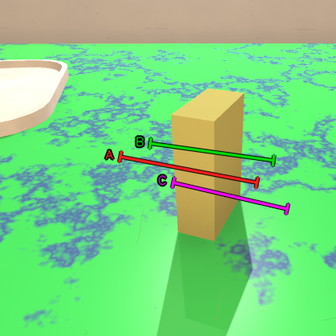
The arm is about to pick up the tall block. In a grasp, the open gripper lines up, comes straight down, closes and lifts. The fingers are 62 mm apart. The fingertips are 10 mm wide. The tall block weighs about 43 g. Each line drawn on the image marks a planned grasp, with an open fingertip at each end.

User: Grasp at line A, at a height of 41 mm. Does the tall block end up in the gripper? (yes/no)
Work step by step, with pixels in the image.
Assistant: Open fingertips: [120, 156] and [256, 182]
Way in: clear.
Between the pads: nothing. They close 2 mm to the side of it.
Answer: no
